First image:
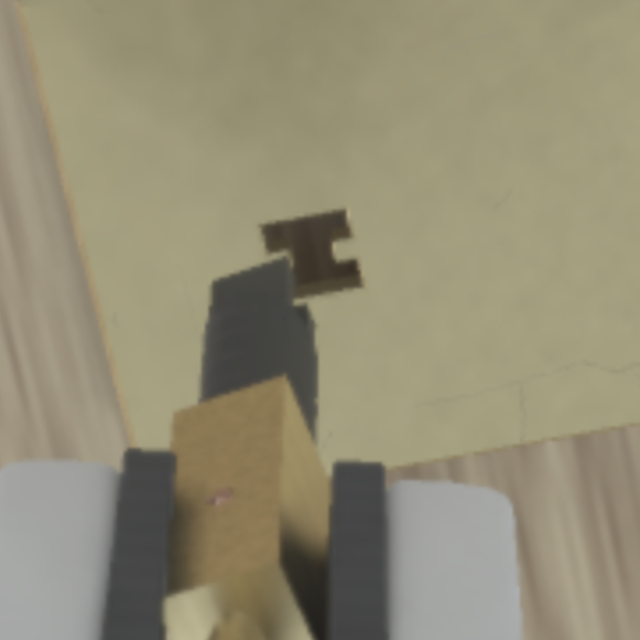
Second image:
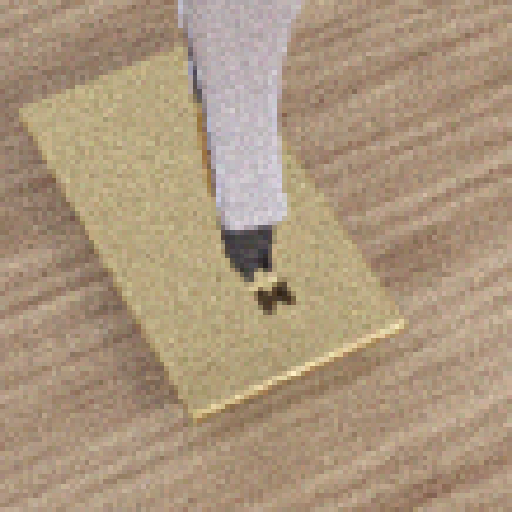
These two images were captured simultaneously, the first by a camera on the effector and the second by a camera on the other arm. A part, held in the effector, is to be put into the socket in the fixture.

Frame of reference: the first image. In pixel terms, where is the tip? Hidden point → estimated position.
(263, 300)
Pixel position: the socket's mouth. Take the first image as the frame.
(312, 258)
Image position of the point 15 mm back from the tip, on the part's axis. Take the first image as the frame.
(255, 460)
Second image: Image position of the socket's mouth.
(274, 295)
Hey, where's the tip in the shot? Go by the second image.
(251, 268)
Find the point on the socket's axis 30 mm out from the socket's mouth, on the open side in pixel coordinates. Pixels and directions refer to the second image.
(260, 143)
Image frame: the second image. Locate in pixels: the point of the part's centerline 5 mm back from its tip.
(249, 243)
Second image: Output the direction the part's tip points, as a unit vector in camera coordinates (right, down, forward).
[0.00, 0.51, 0.86]
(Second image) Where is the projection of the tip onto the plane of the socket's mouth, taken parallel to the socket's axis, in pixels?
(256, 314)
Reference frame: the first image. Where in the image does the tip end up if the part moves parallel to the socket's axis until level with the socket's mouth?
(268, 207)
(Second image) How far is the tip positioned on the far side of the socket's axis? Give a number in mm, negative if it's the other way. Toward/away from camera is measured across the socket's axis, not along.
-3
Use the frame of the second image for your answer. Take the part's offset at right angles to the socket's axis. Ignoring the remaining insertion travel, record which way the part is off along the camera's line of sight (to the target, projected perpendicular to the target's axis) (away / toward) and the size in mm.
Toward, 3 mm
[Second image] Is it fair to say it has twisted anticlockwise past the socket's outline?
Yes
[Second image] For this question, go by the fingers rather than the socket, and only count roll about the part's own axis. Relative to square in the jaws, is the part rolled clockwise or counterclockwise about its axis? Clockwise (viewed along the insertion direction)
counterclockwise
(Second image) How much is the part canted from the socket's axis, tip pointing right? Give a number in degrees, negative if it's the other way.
0.0
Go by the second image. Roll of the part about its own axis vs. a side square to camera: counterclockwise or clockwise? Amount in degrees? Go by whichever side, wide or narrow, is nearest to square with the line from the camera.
Unclear from this view: probably between 0.0° and 45.0° counterclockwise. I'd look again from closer, or from another side.
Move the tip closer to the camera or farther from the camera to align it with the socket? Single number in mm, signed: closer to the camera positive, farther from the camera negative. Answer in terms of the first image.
-3
